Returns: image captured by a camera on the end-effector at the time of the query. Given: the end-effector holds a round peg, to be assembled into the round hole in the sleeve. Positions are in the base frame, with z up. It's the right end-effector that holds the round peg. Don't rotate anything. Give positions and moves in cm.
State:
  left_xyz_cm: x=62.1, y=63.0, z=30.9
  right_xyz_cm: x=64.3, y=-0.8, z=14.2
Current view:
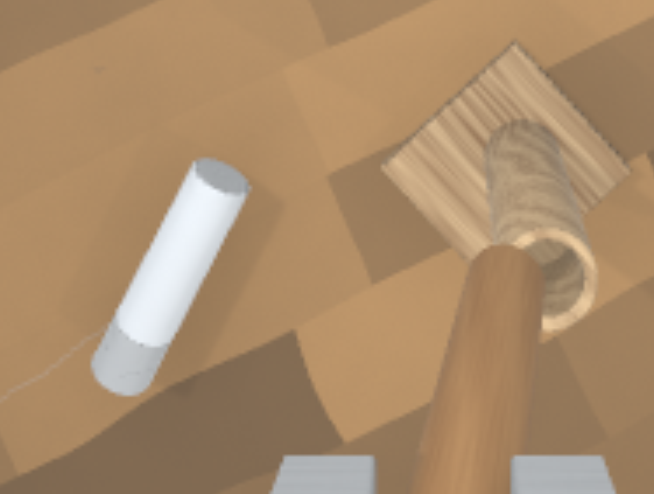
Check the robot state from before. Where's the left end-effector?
x=62.1, y=63.0, z=30.9

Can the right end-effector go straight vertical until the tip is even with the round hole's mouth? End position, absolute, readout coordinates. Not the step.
x=64.3, y=-0.8, z=11.3
